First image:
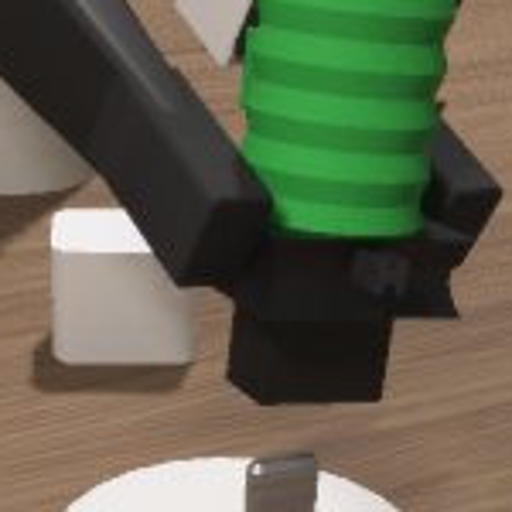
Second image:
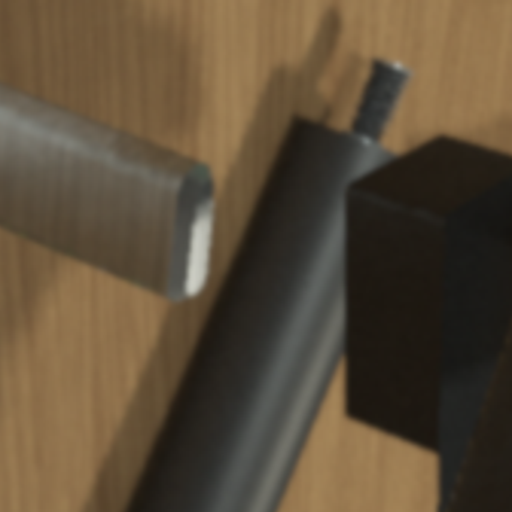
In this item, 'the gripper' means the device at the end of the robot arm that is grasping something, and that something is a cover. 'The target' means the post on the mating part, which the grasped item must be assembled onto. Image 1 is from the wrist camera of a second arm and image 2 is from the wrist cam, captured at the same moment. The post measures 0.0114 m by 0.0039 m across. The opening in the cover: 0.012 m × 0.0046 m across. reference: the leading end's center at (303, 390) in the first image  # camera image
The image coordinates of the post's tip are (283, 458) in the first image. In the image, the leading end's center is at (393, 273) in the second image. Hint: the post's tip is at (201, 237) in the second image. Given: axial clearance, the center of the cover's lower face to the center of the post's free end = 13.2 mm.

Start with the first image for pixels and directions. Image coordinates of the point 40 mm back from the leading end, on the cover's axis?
(344, 91)

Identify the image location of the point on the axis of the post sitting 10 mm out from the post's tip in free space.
(287, 396)

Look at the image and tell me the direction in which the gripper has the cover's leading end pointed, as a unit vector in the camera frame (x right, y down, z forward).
[-0.10, 0.90, 0.42]

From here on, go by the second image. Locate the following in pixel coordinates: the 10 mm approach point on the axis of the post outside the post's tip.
(317, 285)

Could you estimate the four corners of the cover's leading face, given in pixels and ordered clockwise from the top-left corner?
(341, 182), (443, 129), (437, 350), (341, 421)

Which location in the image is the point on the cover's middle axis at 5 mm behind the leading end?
(449, 292)

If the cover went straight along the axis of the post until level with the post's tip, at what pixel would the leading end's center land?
(243, 213)

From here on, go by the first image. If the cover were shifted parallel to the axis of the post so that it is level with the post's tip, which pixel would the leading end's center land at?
(296, 474)

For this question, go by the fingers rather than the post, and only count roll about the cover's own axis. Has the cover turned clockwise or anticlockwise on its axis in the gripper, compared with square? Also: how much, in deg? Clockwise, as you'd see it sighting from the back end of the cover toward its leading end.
clockwise, 12°

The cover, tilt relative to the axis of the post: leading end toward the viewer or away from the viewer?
toward

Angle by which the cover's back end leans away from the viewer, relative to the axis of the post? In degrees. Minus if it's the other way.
9

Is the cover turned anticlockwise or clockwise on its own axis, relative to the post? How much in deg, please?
anticlockwise, 3°

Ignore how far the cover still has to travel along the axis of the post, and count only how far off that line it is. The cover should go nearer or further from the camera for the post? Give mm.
Further, 5 mm.

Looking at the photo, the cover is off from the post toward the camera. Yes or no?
Yes

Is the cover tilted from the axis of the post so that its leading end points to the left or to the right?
left

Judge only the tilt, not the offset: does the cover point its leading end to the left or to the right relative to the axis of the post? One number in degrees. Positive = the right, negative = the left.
-4
